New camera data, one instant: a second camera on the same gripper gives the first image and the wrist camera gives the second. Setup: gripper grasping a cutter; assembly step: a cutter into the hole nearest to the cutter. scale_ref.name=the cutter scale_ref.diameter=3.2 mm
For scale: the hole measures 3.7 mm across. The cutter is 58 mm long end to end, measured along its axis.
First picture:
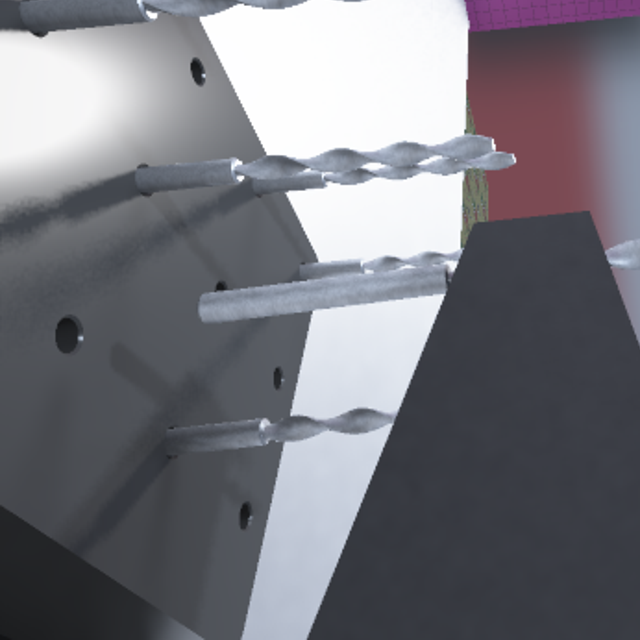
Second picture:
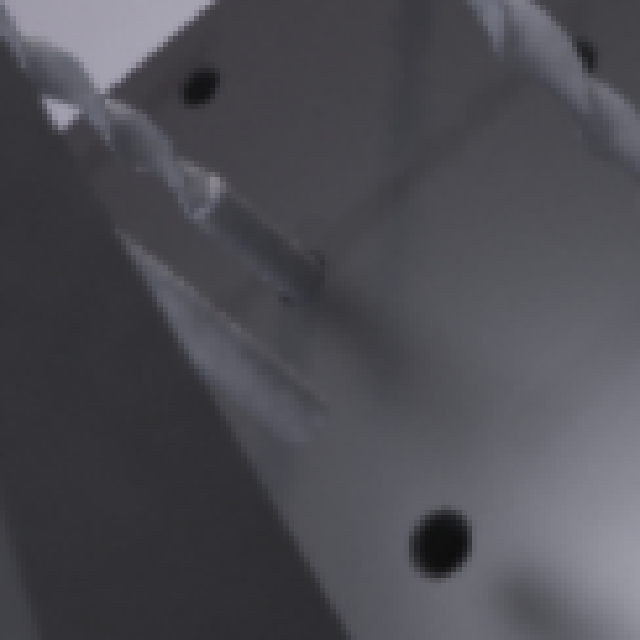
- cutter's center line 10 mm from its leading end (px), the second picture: (197, 333)
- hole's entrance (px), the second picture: (440, 543)
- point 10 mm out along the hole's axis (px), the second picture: (344, 471)
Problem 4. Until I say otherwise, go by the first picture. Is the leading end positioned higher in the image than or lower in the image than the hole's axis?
higher
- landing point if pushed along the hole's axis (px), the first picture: (79, 322)
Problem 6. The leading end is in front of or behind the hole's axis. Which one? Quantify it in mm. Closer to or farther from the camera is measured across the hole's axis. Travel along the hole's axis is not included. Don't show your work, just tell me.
behind, 1.5 mm
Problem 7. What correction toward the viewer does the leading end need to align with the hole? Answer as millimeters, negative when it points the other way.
1.5
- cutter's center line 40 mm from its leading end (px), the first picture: (578, 261)
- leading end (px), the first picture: (203, 309)
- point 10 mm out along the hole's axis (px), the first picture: (168, 324)
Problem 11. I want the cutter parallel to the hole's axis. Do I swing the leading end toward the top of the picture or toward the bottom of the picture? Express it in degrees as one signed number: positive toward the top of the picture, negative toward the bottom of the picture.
1
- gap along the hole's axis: 12.9 mm
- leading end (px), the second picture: (306, 419)
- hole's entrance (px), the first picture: (69, 335)
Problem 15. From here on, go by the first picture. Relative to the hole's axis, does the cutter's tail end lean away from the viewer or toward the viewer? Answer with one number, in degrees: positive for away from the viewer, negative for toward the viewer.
1
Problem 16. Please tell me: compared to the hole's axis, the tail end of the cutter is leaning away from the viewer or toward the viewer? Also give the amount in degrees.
away, 1 degree
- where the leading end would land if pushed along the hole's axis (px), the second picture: (432, 514)
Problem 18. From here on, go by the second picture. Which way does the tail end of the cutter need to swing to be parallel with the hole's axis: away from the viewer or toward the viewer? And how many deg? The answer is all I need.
toward, 1 degree
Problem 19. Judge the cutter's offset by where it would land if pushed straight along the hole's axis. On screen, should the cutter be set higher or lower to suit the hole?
lower
